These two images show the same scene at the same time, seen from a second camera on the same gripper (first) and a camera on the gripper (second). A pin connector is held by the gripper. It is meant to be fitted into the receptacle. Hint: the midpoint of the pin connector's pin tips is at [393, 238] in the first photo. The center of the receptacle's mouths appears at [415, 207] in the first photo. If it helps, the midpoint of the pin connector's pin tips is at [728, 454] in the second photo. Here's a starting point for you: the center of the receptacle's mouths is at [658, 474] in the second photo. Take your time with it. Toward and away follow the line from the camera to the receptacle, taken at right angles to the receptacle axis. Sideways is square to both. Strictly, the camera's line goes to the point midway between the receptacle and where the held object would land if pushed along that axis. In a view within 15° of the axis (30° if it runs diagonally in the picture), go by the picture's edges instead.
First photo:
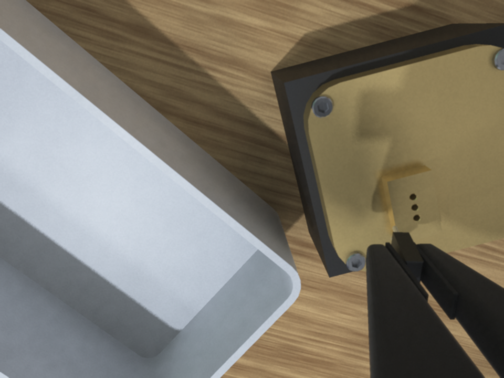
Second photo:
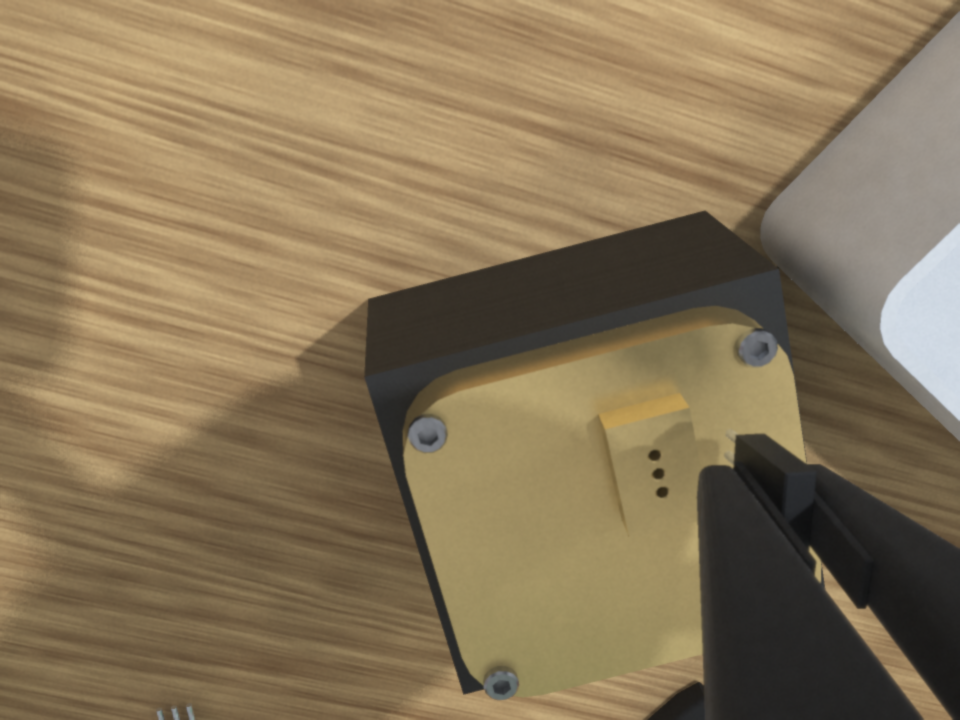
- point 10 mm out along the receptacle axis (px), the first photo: [427, 218]
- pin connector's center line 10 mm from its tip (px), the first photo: [400, 255]
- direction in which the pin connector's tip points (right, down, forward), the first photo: [0.04, -0.38, 0.92]
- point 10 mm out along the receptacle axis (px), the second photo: [674, 504]
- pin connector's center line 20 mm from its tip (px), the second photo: [787, 504]
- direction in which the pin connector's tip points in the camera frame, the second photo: [-0.17, -0.25, 0.95]
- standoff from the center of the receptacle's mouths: 7 mm
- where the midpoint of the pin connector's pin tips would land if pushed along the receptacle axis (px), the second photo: [714, 434]
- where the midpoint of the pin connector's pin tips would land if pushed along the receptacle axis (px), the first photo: [385, 229]

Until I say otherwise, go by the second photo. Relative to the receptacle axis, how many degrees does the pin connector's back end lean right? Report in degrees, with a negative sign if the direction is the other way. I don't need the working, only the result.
7.9

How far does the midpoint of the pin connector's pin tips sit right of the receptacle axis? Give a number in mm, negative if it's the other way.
11

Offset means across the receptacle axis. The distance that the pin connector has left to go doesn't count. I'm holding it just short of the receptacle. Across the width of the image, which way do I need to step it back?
To the left.

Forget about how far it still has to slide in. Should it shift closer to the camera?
No

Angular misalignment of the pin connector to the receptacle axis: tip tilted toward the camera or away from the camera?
away

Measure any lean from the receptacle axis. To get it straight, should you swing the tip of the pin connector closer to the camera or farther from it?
closer

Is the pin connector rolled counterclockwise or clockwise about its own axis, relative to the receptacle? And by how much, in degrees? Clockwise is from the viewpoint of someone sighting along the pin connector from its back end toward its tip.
clockwise, 15.1°

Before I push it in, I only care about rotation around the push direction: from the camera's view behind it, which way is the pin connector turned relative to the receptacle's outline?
Clockwise
